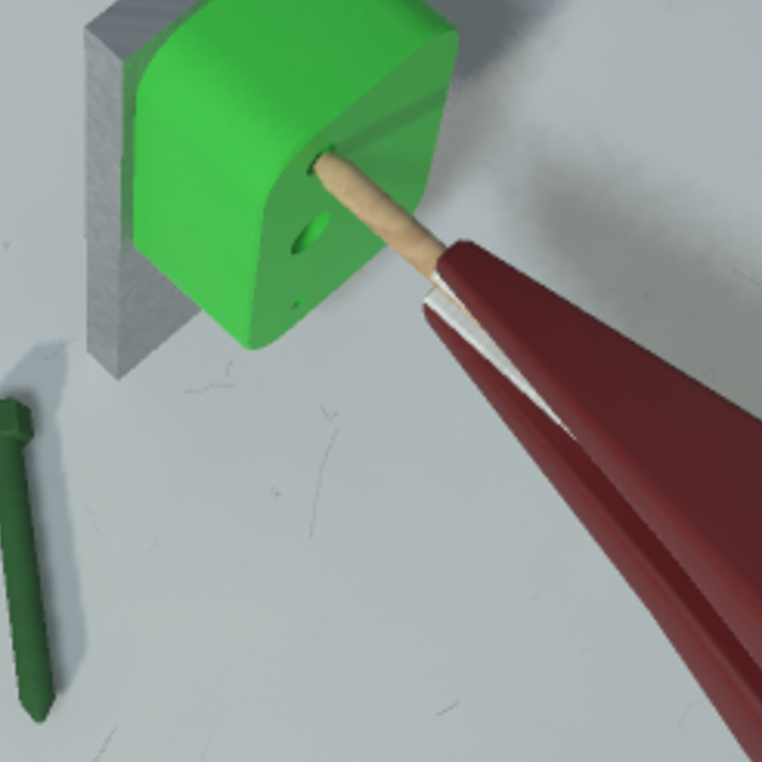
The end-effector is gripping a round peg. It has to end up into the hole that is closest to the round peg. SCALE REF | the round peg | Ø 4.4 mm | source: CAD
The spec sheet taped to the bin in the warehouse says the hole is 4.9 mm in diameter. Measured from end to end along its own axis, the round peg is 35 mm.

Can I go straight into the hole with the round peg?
Yes. It's lined up and straight, so guide it straight in.
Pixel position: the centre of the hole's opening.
[321, 159]
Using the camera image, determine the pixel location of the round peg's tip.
[322, 160]
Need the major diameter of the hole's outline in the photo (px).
41 px
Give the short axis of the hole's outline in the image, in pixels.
13 px
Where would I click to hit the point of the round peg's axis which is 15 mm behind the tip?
[413, 241]
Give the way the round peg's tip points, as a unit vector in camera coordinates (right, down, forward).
[-0.67, -0.65, 0.35]
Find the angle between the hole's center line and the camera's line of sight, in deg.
72°
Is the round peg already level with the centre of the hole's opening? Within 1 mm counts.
Yes
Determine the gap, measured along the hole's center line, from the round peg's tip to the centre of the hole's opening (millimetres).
0.2 mm
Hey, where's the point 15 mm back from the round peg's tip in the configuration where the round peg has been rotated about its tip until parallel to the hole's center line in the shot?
[413, 240]
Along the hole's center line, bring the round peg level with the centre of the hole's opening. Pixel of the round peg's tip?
[321, 159]
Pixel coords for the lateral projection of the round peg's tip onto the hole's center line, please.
[322, 160]
